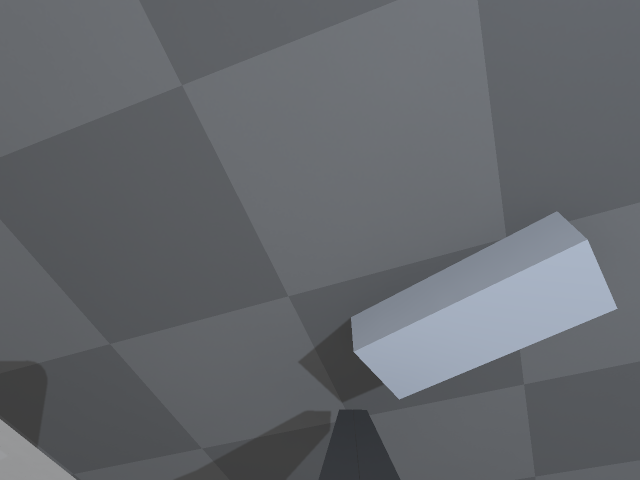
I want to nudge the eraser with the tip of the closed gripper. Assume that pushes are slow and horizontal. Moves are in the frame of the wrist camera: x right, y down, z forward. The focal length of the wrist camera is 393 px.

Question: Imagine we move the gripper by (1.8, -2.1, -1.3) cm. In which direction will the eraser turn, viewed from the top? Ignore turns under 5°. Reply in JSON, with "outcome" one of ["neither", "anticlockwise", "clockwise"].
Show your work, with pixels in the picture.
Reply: The push goes from (351, 418) to (418, 364).
In the picture, it goes mostly right.
The center of mass is at (471, 313). Projected to the push's height, it's at (473, 318).
The push's line passes through the center of mass.
Pushing right, through the center of mass, slides it with almost no turn.
Answer: {"outcome": "neither"}

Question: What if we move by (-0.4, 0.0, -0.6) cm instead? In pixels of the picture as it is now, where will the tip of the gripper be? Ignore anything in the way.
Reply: (339, 427)

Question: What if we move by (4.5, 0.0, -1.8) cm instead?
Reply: (526, 449)

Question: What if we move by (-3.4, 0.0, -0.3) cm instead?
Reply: (241, 422)

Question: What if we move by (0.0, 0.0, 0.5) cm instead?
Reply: (350, 411)
